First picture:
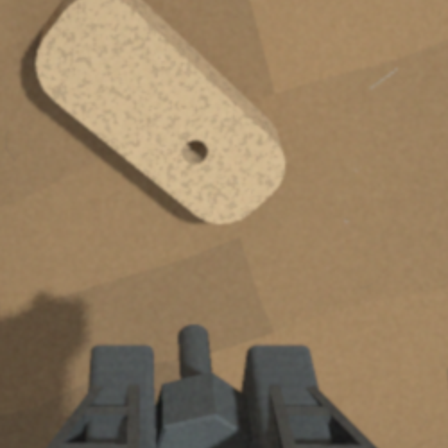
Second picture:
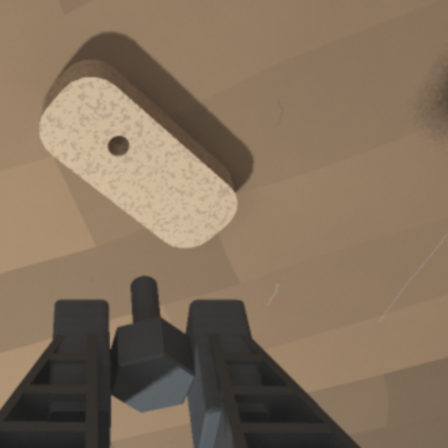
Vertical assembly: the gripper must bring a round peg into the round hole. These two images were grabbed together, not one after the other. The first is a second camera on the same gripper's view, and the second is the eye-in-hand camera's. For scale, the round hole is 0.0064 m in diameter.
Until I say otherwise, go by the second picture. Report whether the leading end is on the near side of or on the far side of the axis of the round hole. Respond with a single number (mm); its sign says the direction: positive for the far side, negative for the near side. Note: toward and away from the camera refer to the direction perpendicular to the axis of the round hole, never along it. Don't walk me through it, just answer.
-2.5
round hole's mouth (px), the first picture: (194, 152)
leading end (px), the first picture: (193, 336)
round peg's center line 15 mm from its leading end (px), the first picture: (197, 390)
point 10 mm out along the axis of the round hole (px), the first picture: (196, 172)
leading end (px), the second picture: (143, 286)
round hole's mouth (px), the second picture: (118, 146)
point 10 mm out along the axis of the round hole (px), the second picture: (119, 163)
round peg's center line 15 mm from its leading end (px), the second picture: (147, 333)
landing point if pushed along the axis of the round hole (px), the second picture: (131, 137)
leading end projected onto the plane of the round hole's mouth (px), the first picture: (179, 163)
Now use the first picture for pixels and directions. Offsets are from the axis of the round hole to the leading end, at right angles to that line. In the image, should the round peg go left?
No
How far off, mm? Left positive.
4.1 mm
